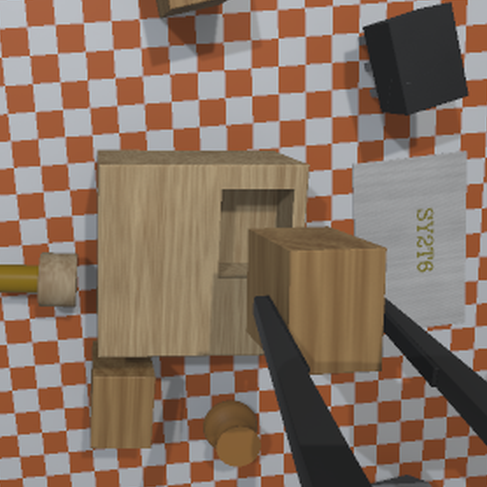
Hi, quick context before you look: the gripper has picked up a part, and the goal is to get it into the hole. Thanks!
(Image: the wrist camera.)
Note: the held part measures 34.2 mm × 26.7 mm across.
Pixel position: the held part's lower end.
(286, 279)

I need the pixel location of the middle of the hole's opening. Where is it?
(255, 234)

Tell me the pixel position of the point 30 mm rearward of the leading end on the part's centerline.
(331, 308)

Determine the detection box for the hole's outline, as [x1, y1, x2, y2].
[217, 189, 294, 278]

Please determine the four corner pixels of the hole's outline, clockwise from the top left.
(221, 189), (294, 189), (288, 277), (217, 278)

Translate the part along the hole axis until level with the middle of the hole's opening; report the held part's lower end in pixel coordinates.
(254, 245)

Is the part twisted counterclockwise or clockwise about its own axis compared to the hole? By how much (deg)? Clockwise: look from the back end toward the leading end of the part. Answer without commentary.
counterclockwise, 1 degree

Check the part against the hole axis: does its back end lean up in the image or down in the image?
up

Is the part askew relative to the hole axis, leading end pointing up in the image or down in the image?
down

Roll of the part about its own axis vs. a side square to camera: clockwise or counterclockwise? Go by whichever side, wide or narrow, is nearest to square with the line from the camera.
counterclockwise

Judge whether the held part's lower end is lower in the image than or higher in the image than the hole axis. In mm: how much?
lower, 4.7 mm

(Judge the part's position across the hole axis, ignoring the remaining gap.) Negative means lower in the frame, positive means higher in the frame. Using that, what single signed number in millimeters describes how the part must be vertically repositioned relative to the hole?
+4.7 mm

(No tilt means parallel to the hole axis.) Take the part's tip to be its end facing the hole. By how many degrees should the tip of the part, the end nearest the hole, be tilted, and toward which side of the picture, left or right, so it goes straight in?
3° to the right

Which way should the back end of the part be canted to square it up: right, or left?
It should be canted left.
